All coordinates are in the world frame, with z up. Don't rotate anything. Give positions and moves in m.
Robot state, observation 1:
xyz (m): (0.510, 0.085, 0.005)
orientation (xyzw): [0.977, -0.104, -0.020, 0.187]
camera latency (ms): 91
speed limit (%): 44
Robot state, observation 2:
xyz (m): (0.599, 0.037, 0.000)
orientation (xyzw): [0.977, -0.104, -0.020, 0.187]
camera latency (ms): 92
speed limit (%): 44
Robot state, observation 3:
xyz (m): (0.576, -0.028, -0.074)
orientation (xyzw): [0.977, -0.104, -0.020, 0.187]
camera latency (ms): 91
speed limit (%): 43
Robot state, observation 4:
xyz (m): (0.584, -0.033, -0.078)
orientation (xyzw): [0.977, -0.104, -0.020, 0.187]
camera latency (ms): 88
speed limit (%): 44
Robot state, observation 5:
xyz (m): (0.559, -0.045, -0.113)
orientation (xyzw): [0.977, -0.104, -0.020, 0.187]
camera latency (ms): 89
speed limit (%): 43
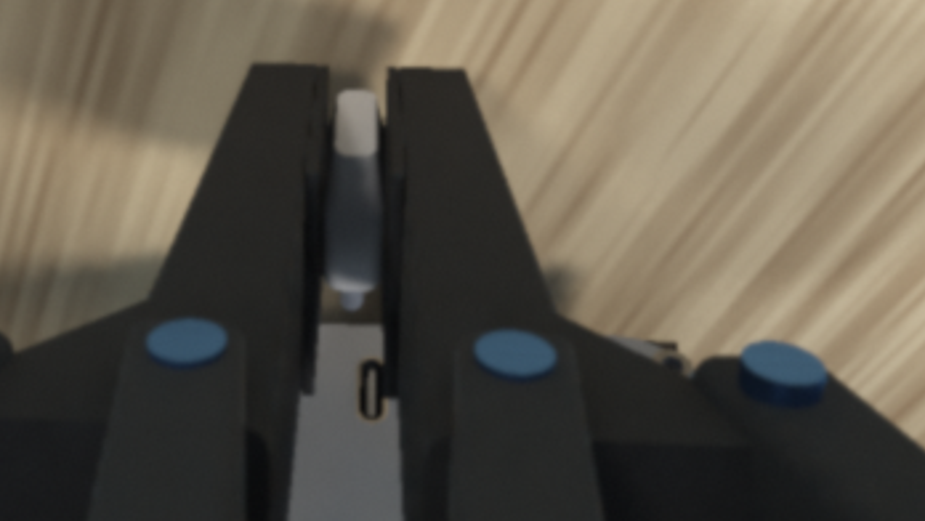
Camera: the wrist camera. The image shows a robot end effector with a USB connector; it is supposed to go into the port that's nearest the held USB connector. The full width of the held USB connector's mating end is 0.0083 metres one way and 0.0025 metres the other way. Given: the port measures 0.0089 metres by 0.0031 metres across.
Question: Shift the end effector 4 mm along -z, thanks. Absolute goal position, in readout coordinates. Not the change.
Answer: (0.559, -0.045, -0.117)

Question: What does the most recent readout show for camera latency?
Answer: 89 ms
